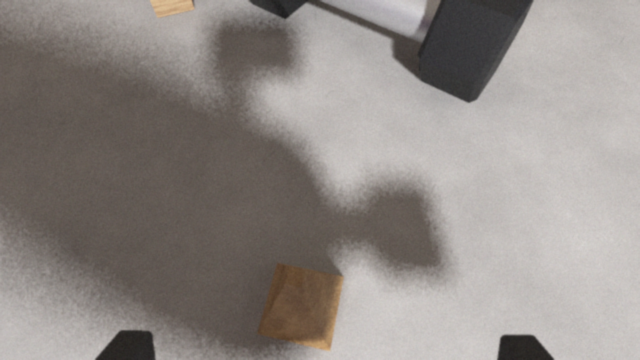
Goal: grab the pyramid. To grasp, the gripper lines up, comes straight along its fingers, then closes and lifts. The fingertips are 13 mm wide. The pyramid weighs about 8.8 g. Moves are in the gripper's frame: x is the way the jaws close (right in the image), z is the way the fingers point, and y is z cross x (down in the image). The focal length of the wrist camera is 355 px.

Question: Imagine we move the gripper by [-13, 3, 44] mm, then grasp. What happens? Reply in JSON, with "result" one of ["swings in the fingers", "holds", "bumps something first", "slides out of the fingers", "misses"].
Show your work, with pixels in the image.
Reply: Open fingertips: [176, 281] and [410, 283]
Their height above the table: 13 mm
Way in: clear.
The fingers overlap it by 22 mm from their tips.
Width at the pads: 25 mm
Once gripped, the pads press on it about 20° from head-on.
Weight: about 8.8 g
Center of mass: [300, 297]
The pads can hold that.
Answer: {"result": "holds"}

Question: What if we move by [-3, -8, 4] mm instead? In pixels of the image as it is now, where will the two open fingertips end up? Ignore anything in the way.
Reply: [150, 317] and [482, 321]

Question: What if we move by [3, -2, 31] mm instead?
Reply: [203, 288] and [465, 290]

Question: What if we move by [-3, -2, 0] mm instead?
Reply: [144, 347] and [485, 351]
